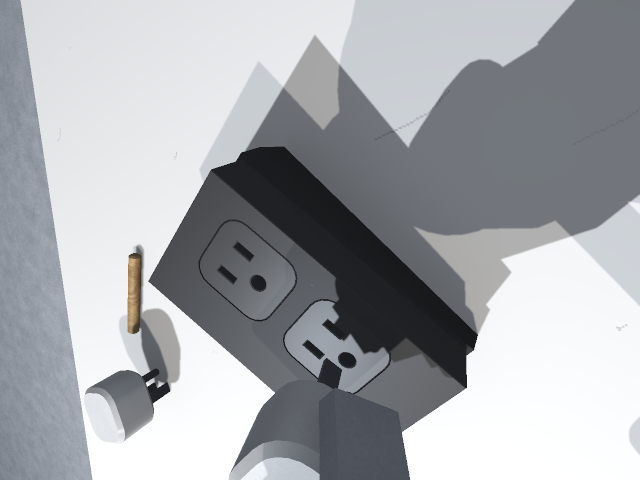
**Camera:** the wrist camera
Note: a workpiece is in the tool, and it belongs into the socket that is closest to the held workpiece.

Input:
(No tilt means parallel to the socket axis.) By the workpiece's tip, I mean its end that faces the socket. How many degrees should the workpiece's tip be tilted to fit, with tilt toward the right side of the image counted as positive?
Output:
6.5°

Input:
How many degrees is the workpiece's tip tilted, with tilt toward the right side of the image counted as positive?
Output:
-6.5°

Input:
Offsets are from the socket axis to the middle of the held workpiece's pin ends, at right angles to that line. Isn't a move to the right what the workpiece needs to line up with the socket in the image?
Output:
No

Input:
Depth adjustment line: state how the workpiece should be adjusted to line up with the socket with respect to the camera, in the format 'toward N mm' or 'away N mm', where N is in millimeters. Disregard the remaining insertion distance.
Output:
toward 1.4 mm

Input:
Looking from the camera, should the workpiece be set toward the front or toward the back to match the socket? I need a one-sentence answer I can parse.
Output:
It should be set toward the front.

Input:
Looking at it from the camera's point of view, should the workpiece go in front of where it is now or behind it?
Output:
front

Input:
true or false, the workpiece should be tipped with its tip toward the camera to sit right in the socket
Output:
true
